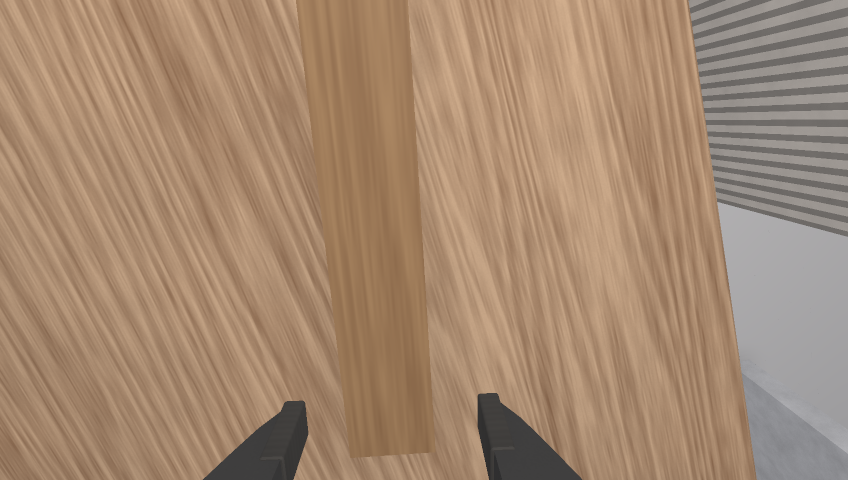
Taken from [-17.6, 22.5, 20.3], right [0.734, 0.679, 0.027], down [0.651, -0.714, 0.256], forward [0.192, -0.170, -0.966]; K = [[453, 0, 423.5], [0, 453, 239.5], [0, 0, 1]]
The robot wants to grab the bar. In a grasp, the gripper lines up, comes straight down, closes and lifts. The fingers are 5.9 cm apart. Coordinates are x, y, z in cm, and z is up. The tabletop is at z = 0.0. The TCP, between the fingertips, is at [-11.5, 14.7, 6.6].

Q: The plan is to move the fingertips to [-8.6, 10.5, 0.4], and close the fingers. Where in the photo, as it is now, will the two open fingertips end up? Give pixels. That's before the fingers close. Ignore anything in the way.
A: [325, 427] and [442, 422]

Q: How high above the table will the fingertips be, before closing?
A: 0.4 cm

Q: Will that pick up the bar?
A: Yes.

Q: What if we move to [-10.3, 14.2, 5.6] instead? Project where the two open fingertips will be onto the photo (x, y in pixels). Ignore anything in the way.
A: [328, 428] and [486, 422]
